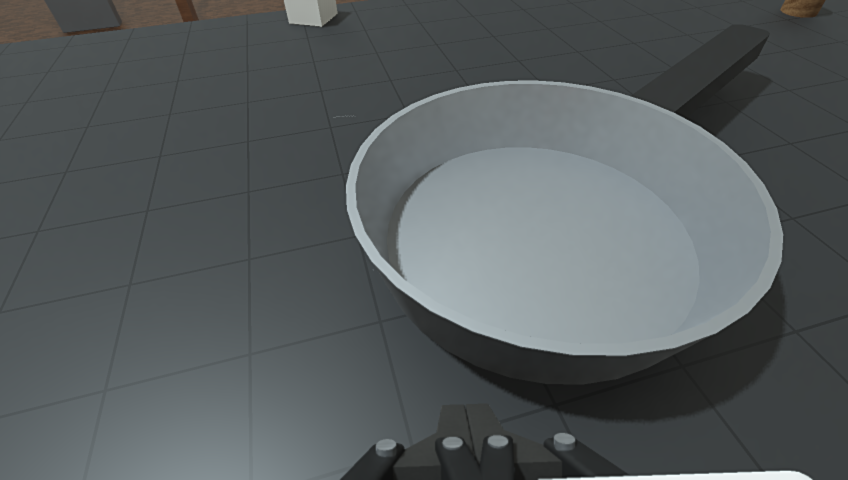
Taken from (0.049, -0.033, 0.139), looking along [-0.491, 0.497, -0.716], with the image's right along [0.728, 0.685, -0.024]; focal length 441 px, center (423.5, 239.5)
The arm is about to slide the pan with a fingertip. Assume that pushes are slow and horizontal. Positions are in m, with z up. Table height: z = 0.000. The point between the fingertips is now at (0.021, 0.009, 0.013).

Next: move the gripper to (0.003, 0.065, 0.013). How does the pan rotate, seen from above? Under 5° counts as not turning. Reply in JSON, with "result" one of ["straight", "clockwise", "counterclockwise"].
{"result": "straight"}

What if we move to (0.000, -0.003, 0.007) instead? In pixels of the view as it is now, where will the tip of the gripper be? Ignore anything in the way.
(386, 412)

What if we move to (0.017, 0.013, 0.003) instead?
(461, 419)
